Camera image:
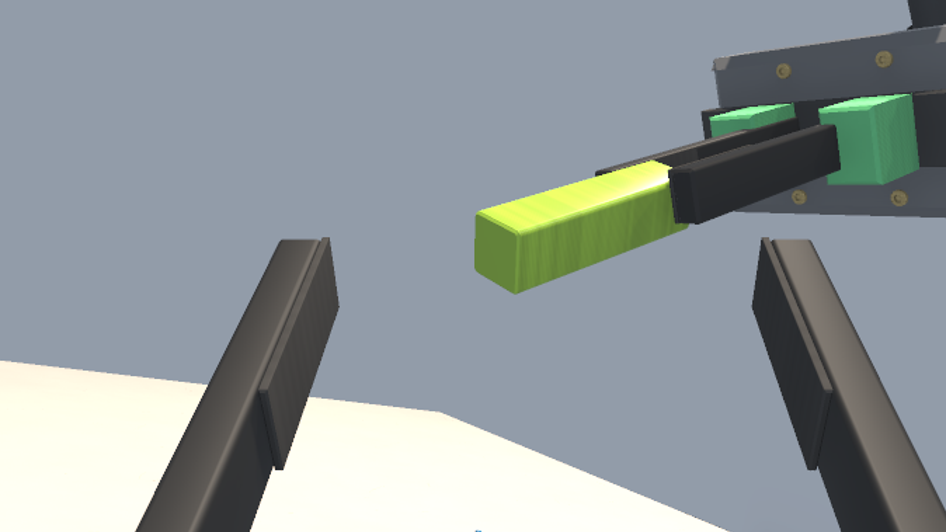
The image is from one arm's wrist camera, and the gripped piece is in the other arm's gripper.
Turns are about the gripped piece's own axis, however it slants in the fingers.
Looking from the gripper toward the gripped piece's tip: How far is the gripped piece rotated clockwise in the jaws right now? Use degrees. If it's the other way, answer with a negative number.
-18
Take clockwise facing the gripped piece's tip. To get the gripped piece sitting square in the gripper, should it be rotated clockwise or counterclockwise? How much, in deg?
Counterclockwise, 18 degrees
